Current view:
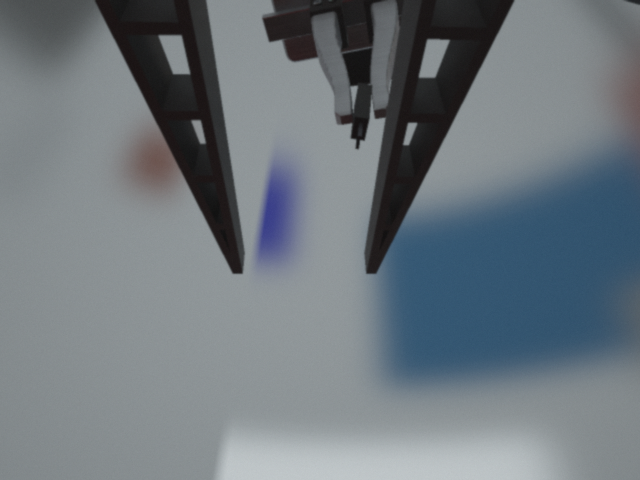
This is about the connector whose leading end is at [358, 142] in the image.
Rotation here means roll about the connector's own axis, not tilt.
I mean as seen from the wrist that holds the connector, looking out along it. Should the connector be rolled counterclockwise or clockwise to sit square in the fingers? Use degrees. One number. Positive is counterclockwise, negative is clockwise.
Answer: -18
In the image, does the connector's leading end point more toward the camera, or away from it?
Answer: Toward
